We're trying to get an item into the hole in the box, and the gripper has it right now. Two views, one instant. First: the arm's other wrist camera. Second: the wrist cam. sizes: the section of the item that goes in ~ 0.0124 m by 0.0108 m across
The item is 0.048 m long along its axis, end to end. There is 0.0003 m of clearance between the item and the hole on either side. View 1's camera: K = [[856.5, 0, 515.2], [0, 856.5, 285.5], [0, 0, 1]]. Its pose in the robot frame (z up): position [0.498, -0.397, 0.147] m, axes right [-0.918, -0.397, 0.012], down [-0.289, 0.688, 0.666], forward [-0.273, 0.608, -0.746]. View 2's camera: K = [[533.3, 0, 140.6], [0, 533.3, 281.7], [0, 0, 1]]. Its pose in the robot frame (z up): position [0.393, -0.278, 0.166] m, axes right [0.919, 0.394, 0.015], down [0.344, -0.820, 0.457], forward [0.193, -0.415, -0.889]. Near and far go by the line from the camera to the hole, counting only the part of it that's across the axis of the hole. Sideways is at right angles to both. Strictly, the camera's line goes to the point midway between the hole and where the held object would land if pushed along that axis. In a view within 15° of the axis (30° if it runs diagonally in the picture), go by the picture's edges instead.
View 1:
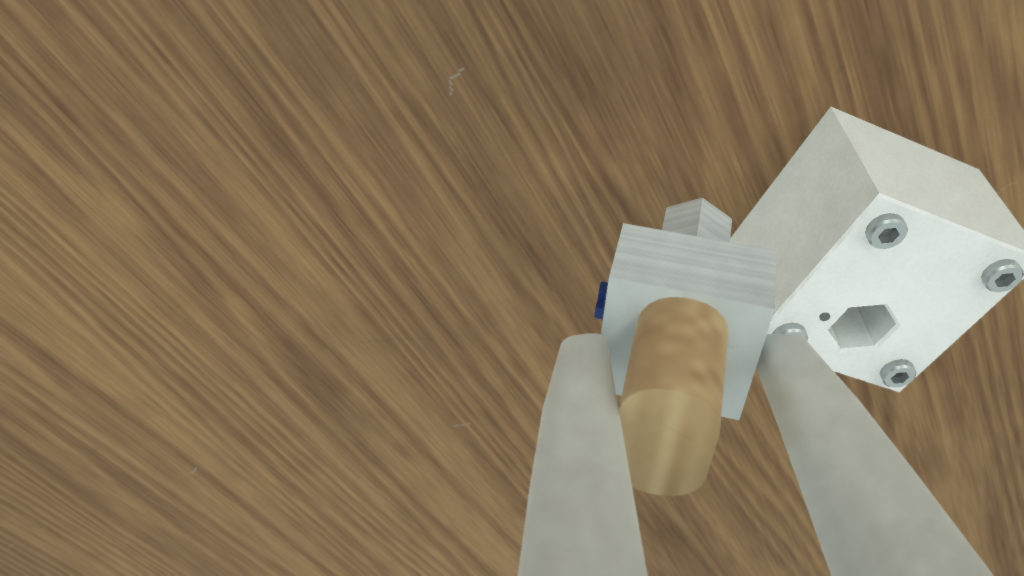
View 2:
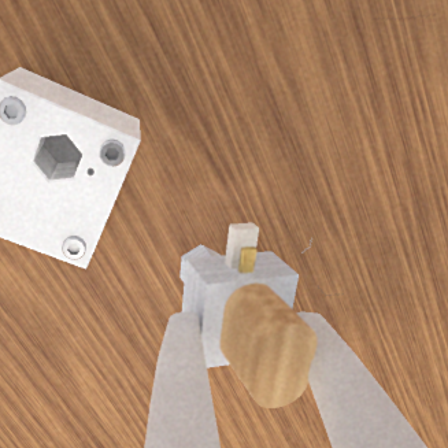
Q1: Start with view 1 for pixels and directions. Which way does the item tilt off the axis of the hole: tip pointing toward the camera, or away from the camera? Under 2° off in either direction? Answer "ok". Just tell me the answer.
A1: away

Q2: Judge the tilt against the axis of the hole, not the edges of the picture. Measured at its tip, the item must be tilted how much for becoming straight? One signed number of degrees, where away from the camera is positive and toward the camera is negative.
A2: -7.8°

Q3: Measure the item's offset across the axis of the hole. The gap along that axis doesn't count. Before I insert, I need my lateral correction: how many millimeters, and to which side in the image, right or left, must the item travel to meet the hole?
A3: 20.7 mm, right

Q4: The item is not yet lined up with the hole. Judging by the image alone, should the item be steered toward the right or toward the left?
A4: Toward the right

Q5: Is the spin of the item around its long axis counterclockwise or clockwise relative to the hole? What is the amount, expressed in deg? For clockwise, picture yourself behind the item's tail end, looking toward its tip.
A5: counterclockwise, 21.3°

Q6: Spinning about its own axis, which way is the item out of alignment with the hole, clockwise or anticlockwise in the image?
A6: It's out anticlockwise.

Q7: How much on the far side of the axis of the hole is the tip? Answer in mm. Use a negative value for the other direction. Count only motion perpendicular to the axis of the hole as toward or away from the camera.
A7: -41.9

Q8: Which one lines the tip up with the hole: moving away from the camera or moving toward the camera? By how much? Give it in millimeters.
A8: away, 41.9 mm

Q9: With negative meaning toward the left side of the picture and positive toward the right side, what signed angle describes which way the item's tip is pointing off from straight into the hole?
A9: +12.6°

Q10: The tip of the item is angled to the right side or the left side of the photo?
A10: It is angled to the right side.

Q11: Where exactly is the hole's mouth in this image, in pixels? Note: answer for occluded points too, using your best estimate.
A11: (862, 329)

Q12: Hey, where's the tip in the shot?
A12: (696, 226)

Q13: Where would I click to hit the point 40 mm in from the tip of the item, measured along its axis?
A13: (669, 400)

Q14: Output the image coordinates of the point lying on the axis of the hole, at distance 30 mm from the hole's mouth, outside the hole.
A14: (919, 455)

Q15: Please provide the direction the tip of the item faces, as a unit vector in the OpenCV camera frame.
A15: [0.24, -0.63, 0.74]

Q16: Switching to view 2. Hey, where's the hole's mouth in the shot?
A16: (57, 158)

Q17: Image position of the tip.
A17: (198, 264)

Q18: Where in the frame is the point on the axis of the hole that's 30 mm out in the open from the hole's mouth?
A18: (39, 194)

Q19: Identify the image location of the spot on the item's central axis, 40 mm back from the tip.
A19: (266, 346)

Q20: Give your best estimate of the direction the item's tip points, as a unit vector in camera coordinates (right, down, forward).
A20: [-0.27, -0.46, 0.85]

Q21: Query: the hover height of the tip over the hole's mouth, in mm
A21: 4.1 mm

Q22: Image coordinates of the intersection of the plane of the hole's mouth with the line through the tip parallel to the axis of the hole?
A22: (196, 258)

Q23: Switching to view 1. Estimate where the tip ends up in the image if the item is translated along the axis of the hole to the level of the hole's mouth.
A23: (692, 211)

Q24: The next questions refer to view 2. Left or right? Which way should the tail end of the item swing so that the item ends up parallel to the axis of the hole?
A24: left
